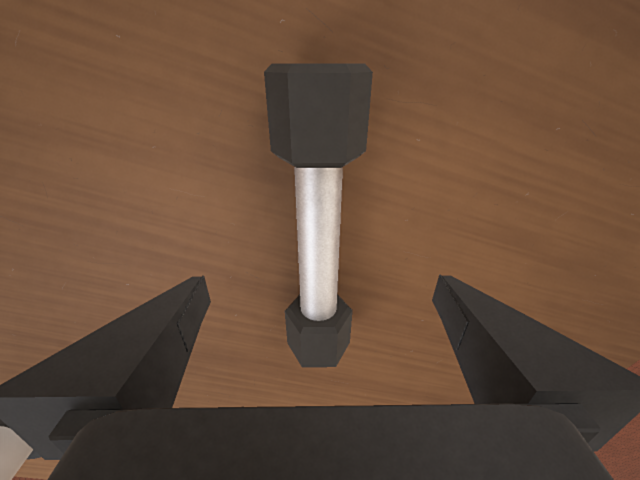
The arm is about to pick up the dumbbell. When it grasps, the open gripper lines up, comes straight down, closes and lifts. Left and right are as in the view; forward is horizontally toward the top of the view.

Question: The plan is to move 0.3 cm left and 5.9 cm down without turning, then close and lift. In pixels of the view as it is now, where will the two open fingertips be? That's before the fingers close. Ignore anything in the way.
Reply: [236, 219] and [392, 219]

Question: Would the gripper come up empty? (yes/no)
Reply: no

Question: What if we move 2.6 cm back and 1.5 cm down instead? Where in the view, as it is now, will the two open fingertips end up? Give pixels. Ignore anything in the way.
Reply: [229, 309] and [412, 308]

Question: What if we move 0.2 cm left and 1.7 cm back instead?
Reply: [210, 319] and [421, 318]

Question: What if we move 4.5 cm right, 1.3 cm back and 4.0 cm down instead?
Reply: [321, 255] and [486, 255]
